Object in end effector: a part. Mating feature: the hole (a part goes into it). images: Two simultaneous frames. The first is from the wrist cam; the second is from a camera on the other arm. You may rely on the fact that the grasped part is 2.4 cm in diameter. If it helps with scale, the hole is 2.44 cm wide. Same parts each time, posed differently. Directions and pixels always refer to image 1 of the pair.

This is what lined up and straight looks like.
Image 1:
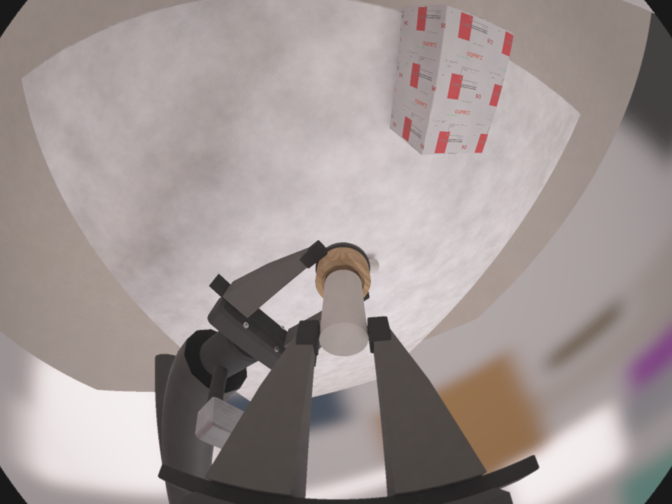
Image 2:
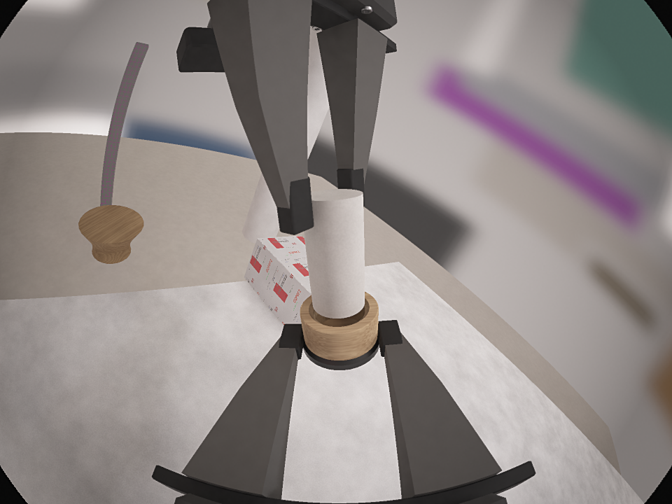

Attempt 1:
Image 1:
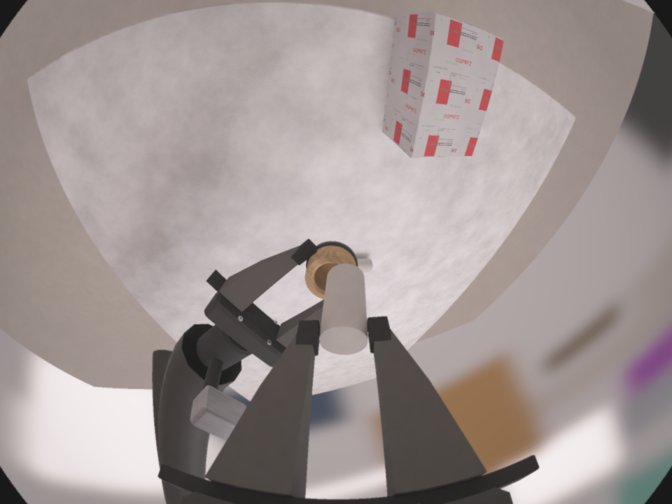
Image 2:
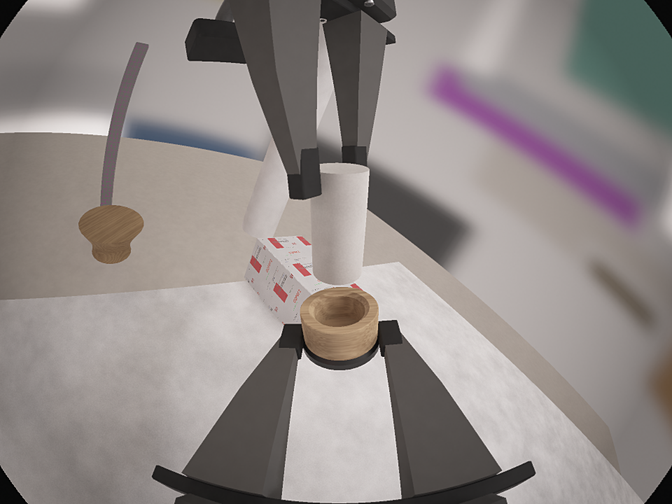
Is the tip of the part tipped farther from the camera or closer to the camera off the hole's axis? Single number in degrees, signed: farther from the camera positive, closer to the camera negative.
-8

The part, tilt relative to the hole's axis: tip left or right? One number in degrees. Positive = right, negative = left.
2

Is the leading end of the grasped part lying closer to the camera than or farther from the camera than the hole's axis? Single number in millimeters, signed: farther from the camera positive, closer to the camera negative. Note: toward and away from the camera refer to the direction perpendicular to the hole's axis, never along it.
-9

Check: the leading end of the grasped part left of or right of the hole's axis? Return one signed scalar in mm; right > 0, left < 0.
10
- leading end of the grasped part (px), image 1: (345, 278)
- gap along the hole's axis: 13 mm

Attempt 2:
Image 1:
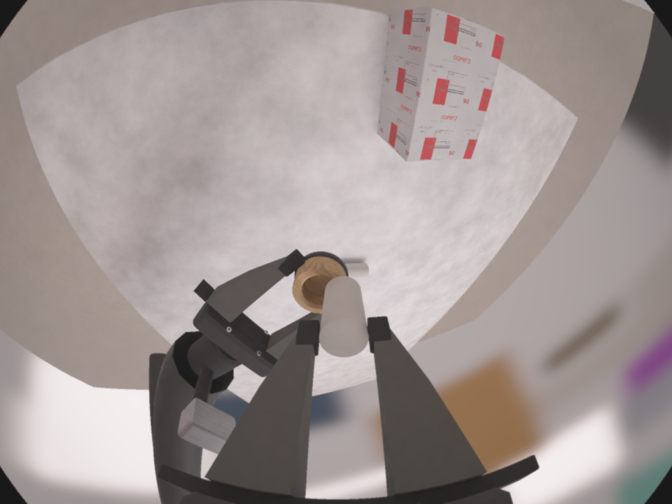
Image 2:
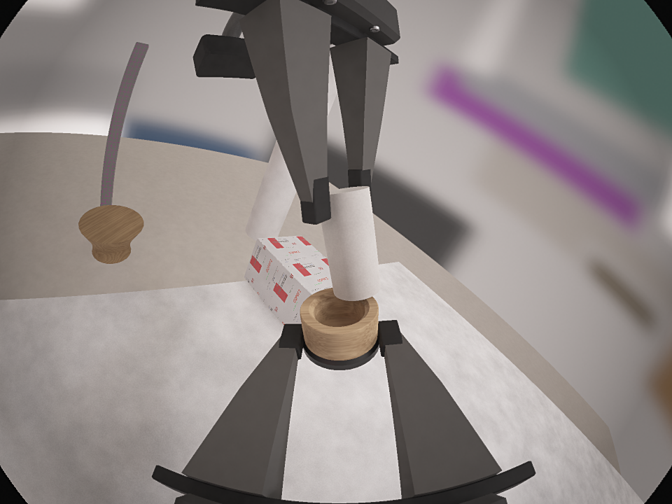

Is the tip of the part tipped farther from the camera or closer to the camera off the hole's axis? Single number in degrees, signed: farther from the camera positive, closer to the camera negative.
7

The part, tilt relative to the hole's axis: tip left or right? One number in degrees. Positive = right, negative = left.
1

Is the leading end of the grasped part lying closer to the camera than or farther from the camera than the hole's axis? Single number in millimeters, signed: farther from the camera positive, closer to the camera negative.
-2

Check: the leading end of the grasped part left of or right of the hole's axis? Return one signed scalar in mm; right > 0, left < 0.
16
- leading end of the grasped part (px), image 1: (343, 292)
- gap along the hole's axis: 2 mm

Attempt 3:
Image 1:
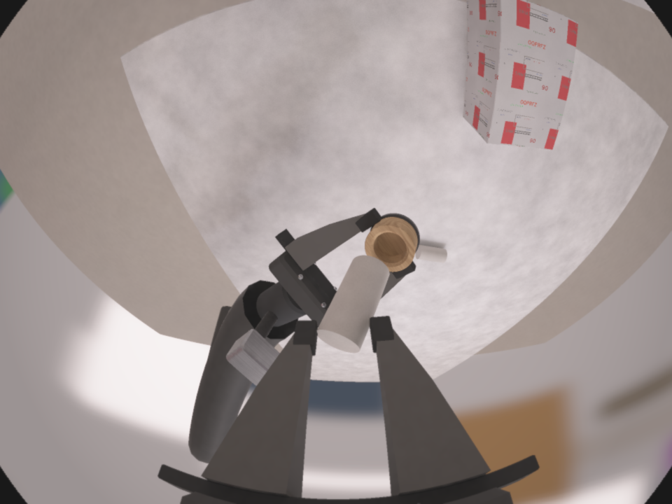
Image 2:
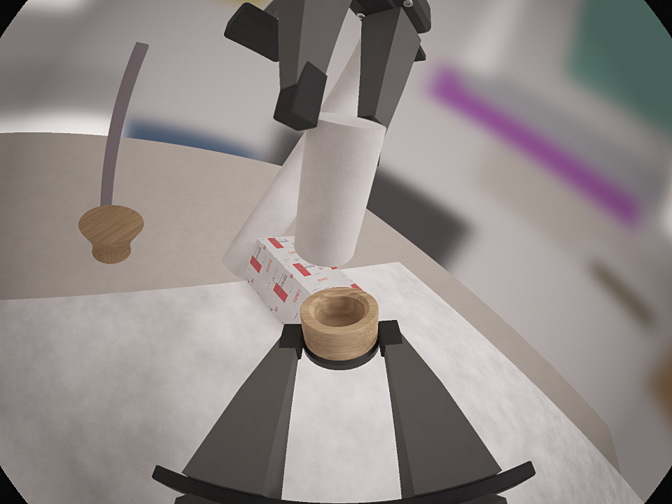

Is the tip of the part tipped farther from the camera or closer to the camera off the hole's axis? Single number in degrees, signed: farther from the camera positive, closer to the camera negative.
-20

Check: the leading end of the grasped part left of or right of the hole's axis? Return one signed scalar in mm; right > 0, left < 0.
-5
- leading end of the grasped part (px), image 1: (370, 269)
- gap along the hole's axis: 32 mm

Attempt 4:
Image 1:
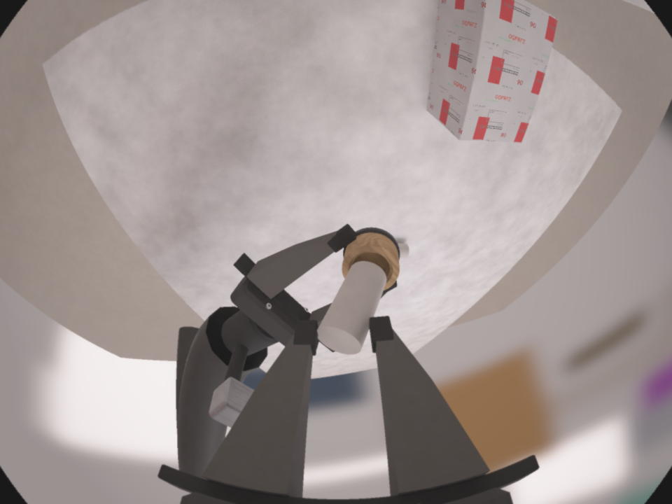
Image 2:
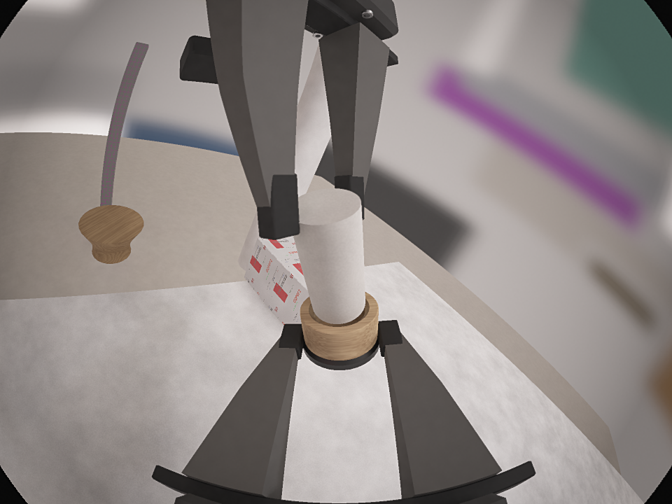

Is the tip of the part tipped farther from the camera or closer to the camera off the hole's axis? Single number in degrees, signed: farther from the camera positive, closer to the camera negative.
-9

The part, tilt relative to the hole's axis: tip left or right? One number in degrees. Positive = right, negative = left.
14

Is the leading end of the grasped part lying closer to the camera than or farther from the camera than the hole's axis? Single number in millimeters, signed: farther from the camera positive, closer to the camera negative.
1

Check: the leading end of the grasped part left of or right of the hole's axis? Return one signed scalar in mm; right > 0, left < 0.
-2
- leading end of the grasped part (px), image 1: (367, 276)
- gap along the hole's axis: 4 mm

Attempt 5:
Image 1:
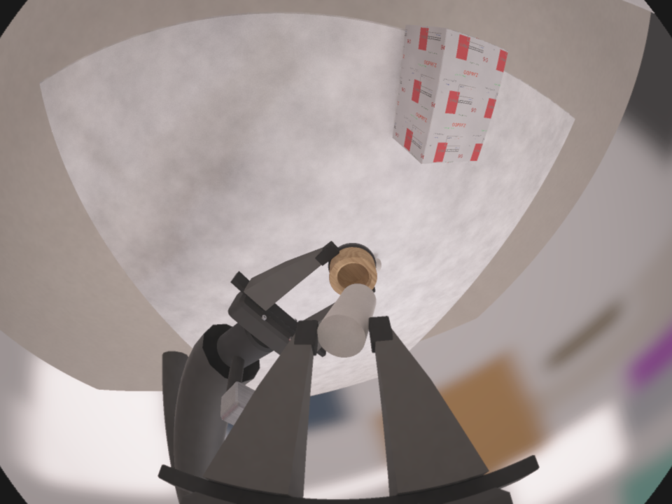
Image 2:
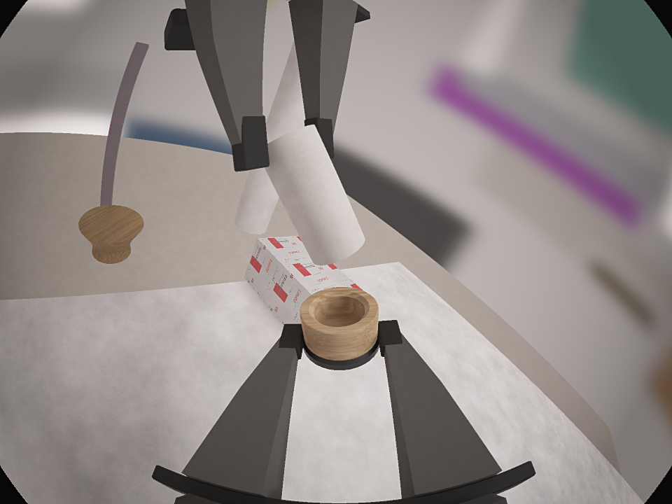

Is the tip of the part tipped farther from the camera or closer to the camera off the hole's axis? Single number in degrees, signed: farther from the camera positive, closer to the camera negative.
17

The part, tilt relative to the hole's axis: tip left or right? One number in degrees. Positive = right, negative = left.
12

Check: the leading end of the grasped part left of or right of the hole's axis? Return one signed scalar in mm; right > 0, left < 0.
2
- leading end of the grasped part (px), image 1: (358, 300)
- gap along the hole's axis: 29 mm
